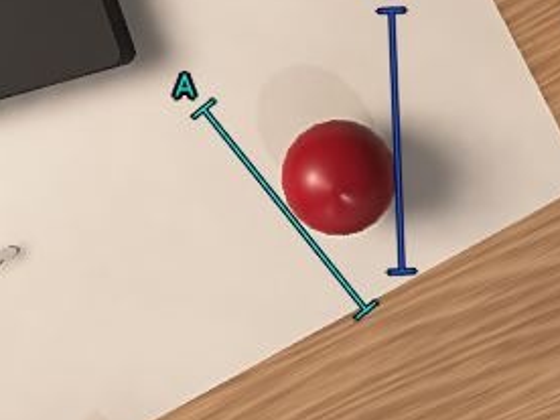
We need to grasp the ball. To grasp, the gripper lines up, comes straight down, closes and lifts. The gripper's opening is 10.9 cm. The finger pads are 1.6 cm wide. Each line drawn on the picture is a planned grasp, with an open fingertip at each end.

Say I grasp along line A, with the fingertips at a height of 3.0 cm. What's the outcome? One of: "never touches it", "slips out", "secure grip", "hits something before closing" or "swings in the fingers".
slips out
